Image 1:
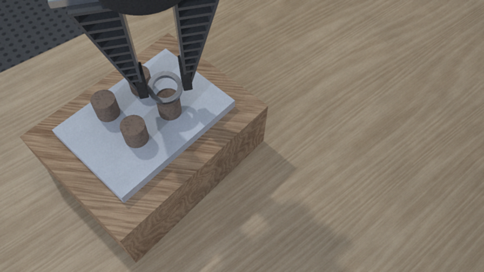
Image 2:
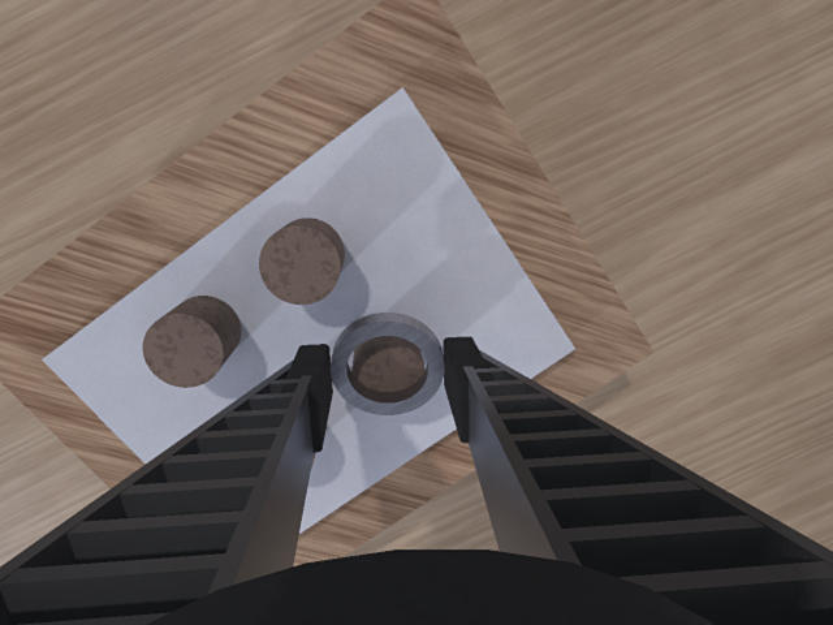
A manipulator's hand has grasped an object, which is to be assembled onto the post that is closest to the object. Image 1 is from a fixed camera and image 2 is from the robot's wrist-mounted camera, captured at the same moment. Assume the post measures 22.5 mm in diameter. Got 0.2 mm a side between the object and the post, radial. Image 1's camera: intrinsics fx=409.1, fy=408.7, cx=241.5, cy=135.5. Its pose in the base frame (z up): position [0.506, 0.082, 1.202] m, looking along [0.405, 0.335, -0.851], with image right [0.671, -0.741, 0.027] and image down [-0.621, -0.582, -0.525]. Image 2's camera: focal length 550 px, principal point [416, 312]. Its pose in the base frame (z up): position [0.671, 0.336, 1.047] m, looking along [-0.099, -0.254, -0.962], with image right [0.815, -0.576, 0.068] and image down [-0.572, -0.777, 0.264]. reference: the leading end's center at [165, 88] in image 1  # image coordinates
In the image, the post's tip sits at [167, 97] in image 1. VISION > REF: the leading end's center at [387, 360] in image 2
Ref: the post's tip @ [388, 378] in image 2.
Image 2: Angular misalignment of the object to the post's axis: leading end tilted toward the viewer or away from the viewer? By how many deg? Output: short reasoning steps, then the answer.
Leading end at [387, 360]
10 mm back along its center line: [387, 380]
If it were straight, that would be at [388, 373]
The difference has a component of 8.1 px away from the viewer
At about 3.43 px/mm, that's 8.1 / 3.43 = 2.4 mm
Its back end leans asin(2.4 / 10) = 14° that way, so its leading end points toward the viewer
Answer: toward, 14°
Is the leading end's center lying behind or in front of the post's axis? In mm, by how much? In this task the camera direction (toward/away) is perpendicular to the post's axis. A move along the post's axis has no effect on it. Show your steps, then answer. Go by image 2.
Image 2: leading end at [387, 360], post at [388, 378]
Image 1: leading end at [165, 88], post at [167, 97]
Let g be the gap along the axis, d the offset away from image 2's camera, and s the offset to the right in image 2
s ≈ 0.0 mm
In image 2 it looks -5.4 mm out along the axis: 0.38 g + 0.93 d = -5.4
In image 1 it looks 8.2 mm out along the axis: 0.61 g - 0.79 d = 8.2
Solving: g = 3.9 mm, d = -7.4 mm
Answer: in front, 7.4 mm
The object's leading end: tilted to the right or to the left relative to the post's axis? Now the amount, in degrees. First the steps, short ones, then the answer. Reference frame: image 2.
Leading end at [387, 360]
10 mm back along its center line: [387, 380]
If it were straight, that would be at [388, 373]
The difference has a component of 1.4 px to the left
At about 3.68 px/mm, that's 1.4 / 3.68 = 0.4 mm
Its back end leans asin(0.4 / 10) = 2° that way, so its leading end points to the right
Answer: right, 2°
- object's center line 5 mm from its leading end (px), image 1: [165, 86]
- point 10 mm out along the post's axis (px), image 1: [166, 90]
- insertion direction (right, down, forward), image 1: [-0.03, 0.52, 0.85]
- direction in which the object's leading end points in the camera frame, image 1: [-0.05, 0.31, 0.95]
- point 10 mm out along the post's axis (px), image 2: [389, 392]
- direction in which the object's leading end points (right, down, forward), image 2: [-0.04, -0.48, 0.87]
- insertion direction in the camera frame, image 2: [-0.07, -0.26, 0.96]
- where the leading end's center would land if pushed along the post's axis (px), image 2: [387, 355]
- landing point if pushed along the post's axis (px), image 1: [166, 91]
